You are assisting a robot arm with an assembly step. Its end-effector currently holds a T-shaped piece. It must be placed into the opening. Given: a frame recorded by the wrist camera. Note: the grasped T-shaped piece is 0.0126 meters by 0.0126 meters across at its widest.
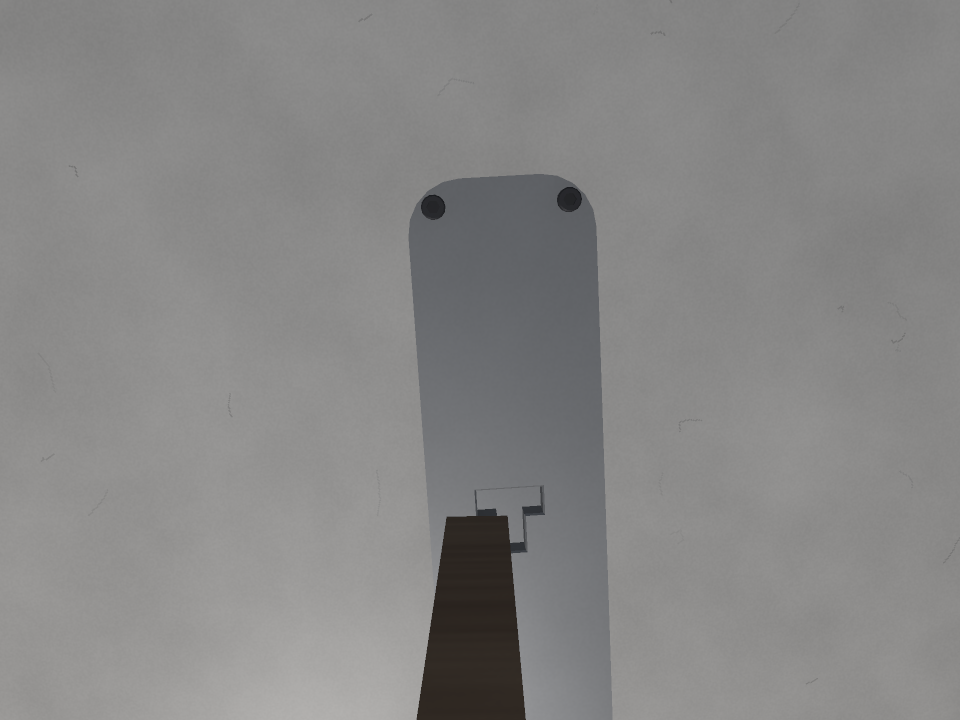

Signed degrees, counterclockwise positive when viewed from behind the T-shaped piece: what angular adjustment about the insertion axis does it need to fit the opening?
+2

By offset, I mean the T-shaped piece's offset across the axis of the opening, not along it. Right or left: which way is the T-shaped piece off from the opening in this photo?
It's off to the left.

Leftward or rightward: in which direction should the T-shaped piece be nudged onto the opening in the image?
Rightward

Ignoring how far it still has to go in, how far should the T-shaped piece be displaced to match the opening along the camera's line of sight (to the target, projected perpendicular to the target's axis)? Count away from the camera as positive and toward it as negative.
-1 mm

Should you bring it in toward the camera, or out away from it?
In toward the camera

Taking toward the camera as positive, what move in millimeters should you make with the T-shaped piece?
1 mm

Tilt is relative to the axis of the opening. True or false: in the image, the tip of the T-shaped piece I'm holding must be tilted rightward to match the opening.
False

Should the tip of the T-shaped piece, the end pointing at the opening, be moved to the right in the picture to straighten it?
No

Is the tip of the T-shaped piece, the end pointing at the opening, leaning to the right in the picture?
Yes
